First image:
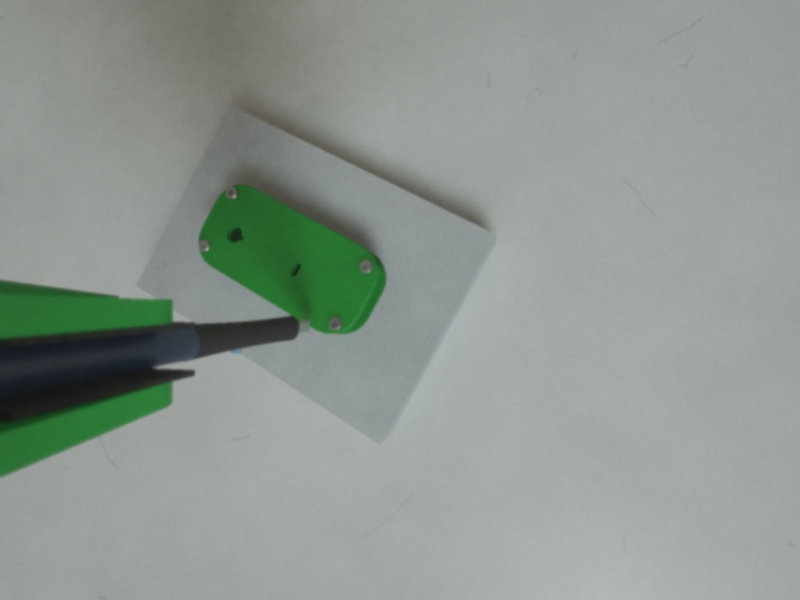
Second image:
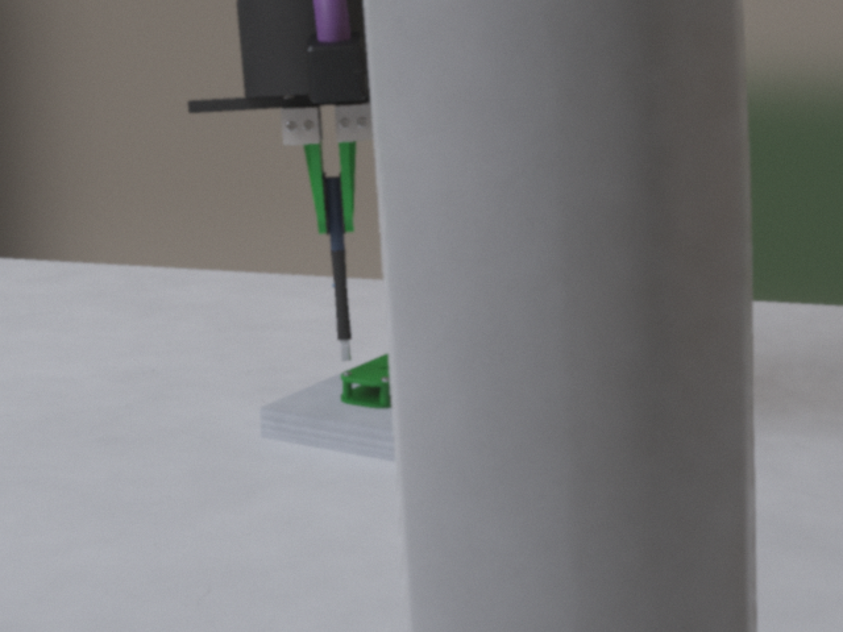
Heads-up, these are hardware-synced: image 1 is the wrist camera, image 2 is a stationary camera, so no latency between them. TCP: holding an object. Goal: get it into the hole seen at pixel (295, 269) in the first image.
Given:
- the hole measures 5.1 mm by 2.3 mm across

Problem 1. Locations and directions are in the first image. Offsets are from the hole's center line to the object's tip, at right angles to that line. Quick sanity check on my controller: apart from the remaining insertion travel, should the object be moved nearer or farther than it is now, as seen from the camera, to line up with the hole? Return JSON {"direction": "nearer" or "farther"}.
{"direction": "farther"}
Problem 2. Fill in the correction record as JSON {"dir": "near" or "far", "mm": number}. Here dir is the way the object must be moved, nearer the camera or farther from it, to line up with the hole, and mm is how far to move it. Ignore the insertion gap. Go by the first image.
{"dir": "far", "mm": 10.6}
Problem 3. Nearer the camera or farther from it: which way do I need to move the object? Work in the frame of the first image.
Farther from it.
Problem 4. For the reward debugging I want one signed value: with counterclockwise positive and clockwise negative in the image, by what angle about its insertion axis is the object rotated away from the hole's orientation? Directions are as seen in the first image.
23°
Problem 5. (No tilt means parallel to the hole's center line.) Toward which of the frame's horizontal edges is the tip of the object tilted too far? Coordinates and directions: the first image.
Toward the top edge
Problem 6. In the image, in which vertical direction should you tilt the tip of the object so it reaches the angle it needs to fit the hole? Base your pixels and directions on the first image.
Down
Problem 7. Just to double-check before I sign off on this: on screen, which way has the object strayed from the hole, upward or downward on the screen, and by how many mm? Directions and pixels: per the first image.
Downward, 17.8 mm
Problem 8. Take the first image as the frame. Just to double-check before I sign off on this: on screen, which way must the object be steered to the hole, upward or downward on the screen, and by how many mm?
Upward, 17.8 mm
